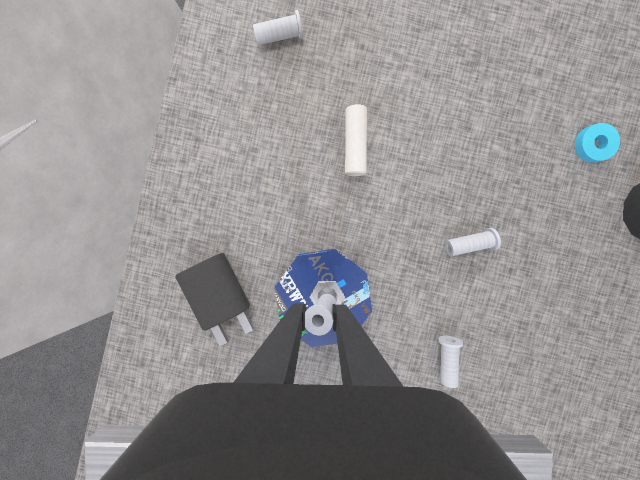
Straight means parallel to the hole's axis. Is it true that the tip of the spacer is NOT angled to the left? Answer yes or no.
yes
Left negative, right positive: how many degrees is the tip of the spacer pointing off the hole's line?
10°
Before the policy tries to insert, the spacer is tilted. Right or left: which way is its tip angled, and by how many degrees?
Right, 10 degrees
